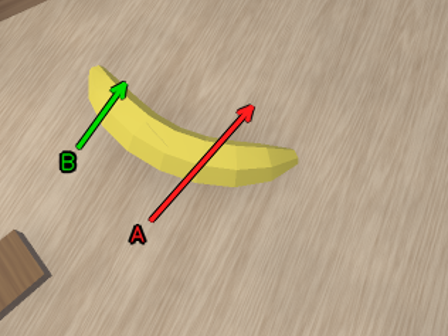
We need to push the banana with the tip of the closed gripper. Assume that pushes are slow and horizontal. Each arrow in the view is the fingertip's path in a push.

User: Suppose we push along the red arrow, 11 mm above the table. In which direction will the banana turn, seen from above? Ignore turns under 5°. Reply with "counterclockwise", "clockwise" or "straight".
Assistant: counterclockwise
